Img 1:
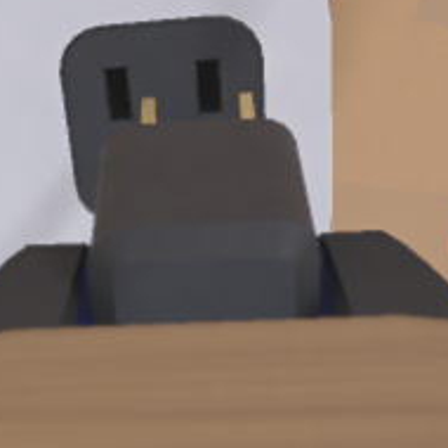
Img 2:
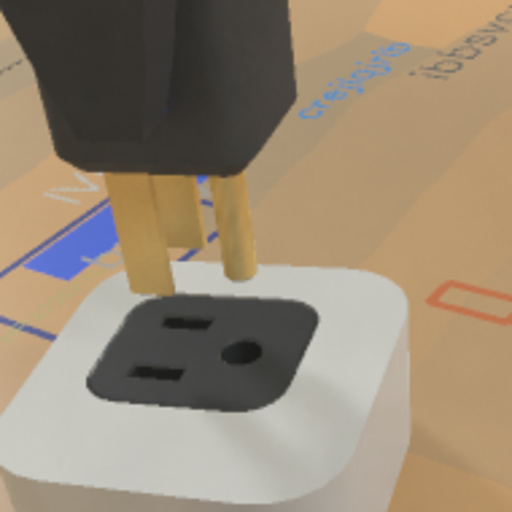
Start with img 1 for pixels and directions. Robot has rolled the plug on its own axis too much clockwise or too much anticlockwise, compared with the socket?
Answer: clockwise

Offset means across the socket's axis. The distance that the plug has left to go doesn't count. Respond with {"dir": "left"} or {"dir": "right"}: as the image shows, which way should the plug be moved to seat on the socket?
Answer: {"dir": "left"}
